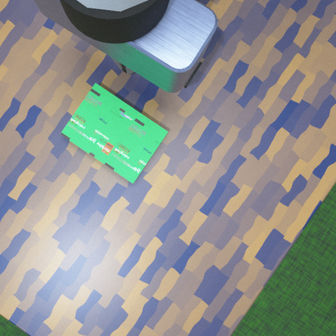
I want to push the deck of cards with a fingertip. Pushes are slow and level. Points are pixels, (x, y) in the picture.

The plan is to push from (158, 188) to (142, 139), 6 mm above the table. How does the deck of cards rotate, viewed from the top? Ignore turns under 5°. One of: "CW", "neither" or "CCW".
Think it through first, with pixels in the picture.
In the picture, it goes mostly up.
The center of mass is at (114, 134).
The push's line passes right of the center of mass.
Pushing up, right of the center of mass, turns it counterclockwise.
Answer: CCW
